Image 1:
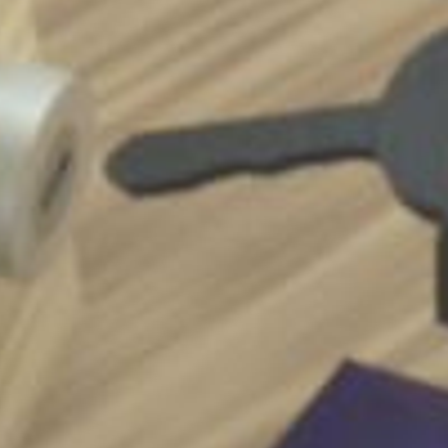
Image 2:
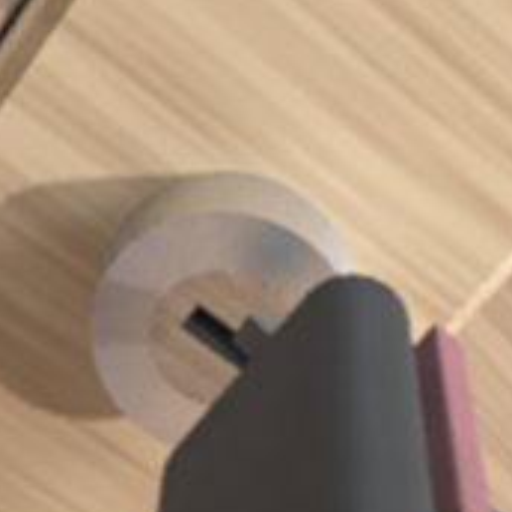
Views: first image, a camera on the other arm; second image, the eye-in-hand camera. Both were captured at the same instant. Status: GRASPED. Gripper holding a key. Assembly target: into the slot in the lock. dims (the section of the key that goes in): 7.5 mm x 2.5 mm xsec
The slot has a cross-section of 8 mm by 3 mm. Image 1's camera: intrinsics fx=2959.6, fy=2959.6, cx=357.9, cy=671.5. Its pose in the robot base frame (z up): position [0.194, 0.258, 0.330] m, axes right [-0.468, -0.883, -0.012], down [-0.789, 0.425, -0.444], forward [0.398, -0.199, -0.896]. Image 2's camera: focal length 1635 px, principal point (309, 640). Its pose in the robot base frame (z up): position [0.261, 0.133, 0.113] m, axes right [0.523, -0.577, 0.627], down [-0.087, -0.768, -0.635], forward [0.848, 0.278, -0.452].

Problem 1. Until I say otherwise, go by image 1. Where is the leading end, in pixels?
(108, 170)
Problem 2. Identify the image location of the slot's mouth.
(55, 182)
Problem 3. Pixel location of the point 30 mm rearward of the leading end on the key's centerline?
(369, 135)
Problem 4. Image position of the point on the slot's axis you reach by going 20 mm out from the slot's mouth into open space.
(222, 231)
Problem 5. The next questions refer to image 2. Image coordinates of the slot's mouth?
(224, 340)
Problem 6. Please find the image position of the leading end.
(258, 334)
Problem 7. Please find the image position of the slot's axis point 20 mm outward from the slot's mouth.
(213, 449)
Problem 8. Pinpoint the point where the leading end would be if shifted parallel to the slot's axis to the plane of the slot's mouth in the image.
(260, 301)
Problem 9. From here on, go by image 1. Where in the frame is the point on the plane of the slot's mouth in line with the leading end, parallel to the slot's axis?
(51, 153)
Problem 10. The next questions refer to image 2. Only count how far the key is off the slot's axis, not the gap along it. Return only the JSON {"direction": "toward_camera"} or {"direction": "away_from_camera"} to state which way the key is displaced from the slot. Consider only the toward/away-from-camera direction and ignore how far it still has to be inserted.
{"direction": "toward_camera"}
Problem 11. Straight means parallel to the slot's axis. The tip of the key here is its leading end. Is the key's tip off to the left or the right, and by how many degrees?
The left, 22°
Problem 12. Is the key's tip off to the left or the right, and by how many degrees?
The left, 22°
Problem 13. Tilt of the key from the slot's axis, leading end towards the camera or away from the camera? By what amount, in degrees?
Away, 6°
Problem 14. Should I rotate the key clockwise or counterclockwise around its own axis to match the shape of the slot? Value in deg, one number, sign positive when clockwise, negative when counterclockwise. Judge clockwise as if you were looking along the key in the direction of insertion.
0
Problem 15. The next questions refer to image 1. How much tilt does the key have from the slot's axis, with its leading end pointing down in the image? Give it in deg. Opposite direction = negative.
22
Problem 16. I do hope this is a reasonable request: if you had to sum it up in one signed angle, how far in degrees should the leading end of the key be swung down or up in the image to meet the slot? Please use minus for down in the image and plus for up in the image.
+22°
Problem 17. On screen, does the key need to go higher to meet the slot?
No
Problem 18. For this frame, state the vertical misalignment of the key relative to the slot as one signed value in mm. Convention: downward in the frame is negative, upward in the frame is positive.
+2.9 mm
